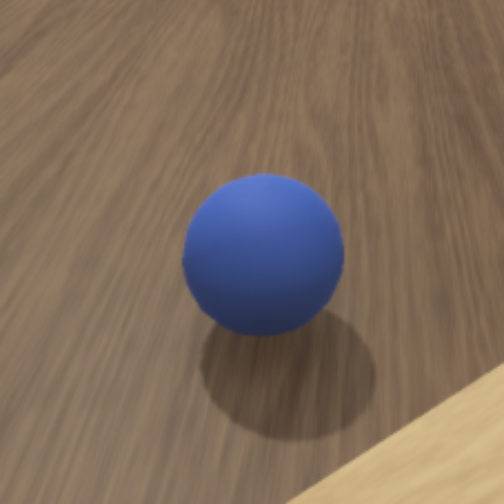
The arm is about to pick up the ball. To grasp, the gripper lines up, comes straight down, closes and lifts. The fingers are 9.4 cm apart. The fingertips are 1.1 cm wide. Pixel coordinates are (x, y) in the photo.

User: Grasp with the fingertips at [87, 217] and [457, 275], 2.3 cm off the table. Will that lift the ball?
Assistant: Yes.
